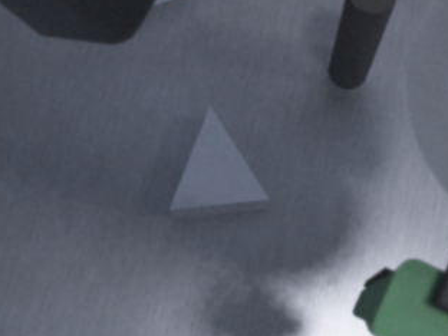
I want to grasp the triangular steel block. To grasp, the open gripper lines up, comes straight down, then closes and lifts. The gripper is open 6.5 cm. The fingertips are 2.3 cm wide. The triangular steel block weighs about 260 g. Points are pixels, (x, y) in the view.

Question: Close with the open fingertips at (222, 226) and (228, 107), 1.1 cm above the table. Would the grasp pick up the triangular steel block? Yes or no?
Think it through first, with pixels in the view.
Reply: Way in: clear.
The fingers overlap it by 1.3 cm from their tips.
Width at the pads: 5.3 cm
Once gripped, the pads press on it about 5° from head-on.
Weight: about 260 g
Center of mass: (217, 176), 0.7 cm horizontally from the middle of where it's gripped
The pads can hold that.
Answer: Yes
